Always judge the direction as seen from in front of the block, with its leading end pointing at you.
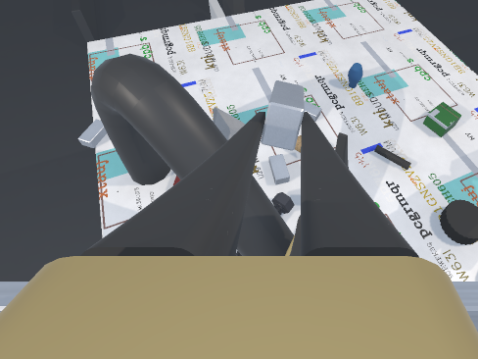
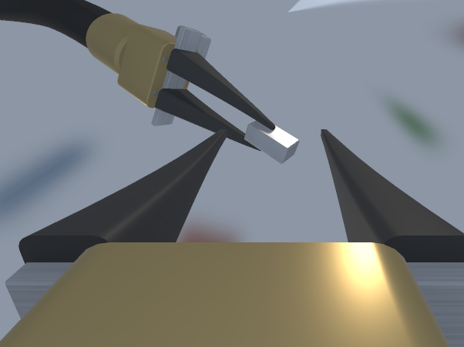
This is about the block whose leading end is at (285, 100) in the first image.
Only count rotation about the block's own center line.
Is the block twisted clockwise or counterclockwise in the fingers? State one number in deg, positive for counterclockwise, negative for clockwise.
13

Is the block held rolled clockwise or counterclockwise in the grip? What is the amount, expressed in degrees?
counterclockwise, 13 deg
